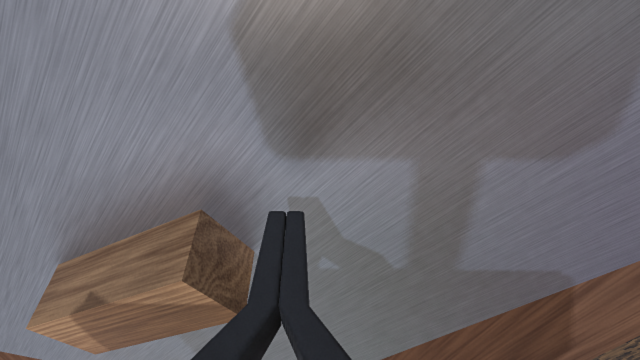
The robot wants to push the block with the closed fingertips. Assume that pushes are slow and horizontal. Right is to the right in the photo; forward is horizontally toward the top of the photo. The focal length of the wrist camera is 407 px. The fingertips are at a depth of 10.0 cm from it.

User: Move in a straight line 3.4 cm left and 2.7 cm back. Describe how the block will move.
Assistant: It slides along with almost no turn.

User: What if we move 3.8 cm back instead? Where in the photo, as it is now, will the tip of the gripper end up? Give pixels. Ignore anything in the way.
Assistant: [294, 296]

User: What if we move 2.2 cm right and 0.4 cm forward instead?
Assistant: [377, 218]
